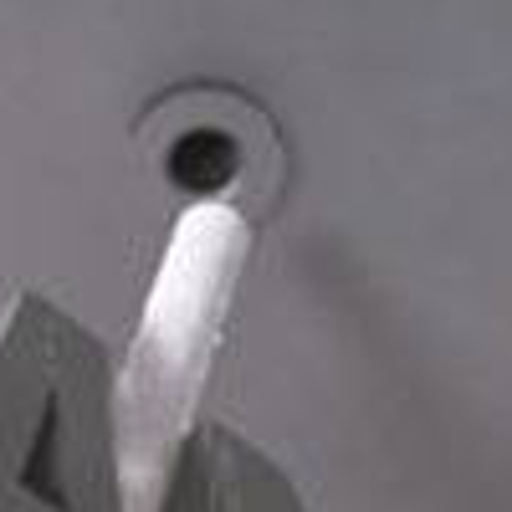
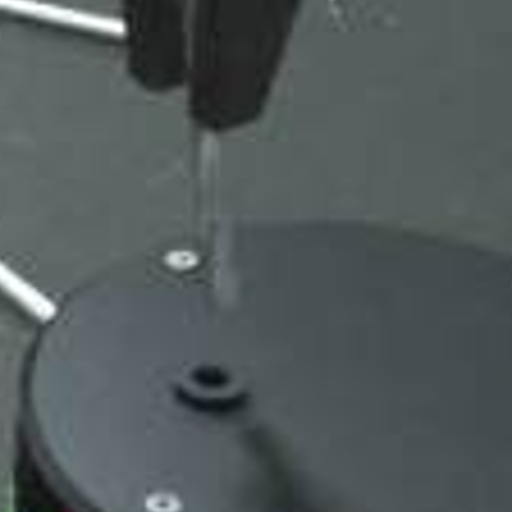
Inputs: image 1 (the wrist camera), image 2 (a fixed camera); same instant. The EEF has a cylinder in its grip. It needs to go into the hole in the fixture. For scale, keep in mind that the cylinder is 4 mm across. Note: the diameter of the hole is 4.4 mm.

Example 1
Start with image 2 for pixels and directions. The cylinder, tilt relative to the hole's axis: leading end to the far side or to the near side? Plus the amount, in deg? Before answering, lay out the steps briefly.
Leading end at (220, 302)
20 mm back along its center line: (210, 163)
If it were straight, that would be at (235, 168)
The difference has a component of 4.8 px to the far side
At about 4.17 px/mm, that's 4.8 / 4.17 = 1.2 mm
Its tail end leans asin(1.2 / 20) = 3° that way, so its leading end points to the near side
=> 3° to the near side
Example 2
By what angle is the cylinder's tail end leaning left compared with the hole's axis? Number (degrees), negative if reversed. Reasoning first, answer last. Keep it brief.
Leading end at (220, 302)
20 mm back along its center line: (210, 163)
If it were straight, that would be at (235, 168)
The difference has a component of 25.2 px left
At about 8.14 px/mm, that's 25.2 / 8.14 = 3.1 mm
Its tail end leans asin(3.1 / 20) = 9° that way, so its leading end points right
=> 9
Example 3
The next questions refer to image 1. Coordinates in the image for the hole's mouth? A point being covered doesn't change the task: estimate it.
(204, 165)
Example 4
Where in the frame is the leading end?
(213, 236)
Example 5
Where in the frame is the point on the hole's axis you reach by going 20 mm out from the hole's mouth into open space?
(217, 296)
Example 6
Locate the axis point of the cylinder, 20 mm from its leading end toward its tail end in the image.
(165, 370)
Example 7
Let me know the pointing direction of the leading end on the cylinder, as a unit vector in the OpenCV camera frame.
[0.14, -0.36, 0.92]
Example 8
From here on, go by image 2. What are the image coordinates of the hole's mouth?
(211, 376)
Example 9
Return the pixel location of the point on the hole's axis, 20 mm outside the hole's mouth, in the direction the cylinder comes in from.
(225, 248)
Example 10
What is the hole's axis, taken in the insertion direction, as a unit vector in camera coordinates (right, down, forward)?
[-0.02, 0.80, 0.60]
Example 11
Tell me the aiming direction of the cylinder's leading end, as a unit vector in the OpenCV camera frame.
[0.13, 0.84, 0.53]
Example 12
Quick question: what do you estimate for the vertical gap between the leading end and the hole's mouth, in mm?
11.6
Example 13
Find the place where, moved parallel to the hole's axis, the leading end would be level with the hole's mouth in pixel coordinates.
(212, 376)
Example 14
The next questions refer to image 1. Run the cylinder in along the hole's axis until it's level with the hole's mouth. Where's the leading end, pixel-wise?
(206, 163)
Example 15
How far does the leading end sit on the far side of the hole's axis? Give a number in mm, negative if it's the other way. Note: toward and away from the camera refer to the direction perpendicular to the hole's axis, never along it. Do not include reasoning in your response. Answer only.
-0.1
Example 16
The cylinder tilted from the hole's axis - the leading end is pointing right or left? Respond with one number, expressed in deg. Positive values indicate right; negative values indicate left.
9
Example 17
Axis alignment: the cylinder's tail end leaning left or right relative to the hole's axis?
left
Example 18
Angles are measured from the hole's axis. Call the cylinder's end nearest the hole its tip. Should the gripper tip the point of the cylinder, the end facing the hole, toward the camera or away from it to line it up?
Toward the camera
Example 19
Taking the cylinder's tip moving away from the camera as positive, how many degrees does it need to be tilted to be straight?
-3°
